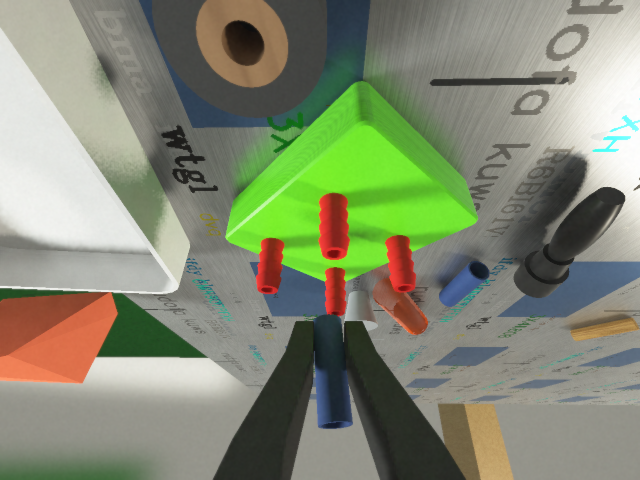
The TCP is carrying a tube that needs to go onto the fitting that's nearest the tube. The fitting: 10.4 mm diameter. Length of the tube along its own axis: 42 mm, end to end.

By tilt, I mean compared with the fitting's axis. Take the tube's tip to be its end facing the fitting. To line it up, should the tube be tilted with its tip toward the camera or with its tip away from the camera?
Tilt it 8° with its tip toward the camera.
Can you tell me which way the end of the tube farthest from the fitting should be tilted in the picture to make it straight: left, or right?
Left
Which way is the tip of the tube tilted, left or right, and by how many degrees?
Left, 4 degrees
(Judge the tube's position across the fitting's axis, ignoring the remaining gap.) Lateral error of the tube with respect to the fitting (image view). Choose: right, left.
Left
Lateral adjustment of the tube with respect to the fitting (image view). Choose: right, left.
Right
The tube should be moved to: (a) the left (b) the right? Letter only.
b
